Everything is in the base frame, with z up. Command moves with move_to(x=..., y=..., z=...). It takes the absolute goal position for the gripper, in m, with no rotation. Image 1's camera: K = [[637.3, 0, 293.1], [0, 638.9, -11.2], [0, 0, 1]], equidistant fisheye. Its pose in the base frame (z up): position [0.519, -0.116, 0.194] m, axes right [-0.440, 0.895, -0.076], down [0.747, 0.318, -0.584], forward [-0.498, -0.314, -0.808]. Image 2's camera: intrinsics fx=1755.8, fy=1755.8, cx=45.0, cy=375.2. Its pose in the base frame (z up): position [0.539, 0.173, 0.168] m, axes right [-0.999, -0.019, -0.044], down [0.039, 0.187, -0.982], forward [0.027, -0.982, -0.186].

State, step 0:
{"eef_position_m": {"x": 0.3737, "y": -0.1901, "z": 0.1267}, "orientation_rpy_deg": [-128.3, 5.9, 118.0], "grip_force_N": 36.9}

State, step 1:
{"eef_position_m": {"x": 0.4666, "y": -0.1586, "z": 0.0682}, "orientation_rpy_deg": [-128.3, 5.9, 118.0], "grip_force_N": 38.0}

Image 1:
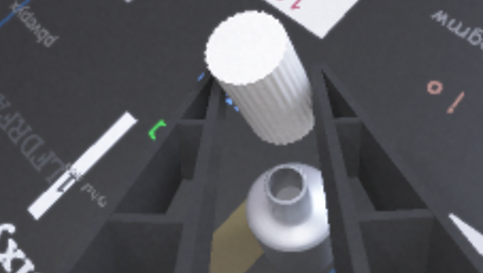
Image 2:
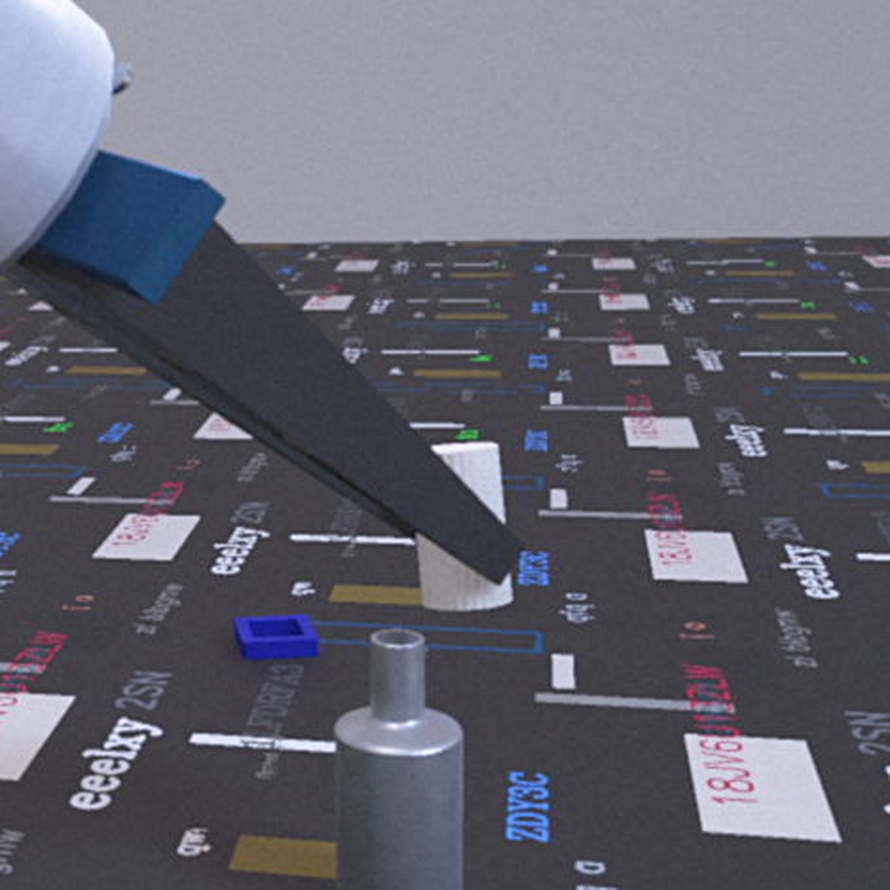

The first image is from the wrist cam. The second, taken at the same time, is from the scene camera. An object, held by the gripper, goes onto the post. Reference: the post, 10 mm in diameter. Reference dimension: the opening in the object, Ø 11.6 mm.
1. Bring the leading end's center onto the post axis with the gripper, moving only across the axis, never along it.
move_to(x=0.4815, y=-0.1512, z=0.0682)

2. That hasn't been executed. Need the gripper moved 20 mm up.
move_to(x=0.4666, y=-0.1586, z=0.0882)

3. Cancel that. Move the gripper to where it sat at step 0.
move_to(x=0.3737, y=-0.1901, z=0.1267)
